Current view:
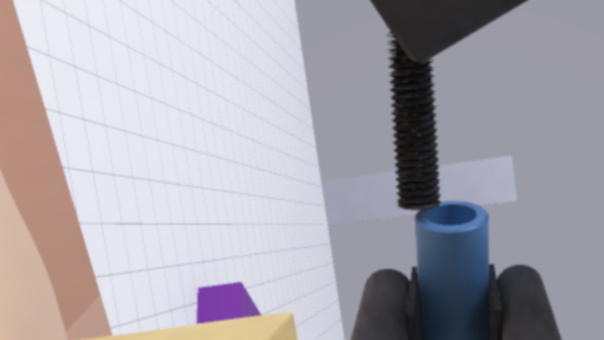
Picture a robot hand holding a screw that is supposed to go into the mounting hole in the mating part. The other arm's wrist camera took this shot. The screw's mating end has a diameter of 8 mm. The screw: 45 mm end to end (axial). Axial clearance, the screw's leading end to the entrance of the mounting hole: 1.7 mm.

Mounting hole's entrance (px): [451, 214]
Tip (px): [419, 205]
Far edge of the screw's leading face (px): [419, 200]
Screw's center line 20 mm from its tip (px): [412, 90]
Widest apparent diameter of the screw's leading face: 43 px
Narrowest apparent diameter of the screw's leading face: 10 px
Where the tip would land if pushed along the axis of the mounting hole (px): [419, 214]

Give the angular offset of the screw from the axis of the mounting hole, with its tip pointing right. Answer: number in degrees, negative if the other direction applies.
0

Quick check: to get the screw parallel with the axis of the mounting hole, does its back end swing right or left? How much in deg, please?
0 deg

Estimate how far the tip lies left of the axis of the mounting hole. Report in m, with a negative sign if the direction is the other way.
0.0057

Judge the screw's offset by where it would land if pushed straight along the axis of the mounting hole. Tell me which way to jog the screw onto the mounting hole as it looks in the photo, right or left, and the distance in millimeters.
Right, 5.7 millimeters

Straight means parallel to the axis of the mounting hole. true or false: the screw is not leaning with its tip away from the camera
true
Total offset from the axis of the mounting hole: 0.0057 m
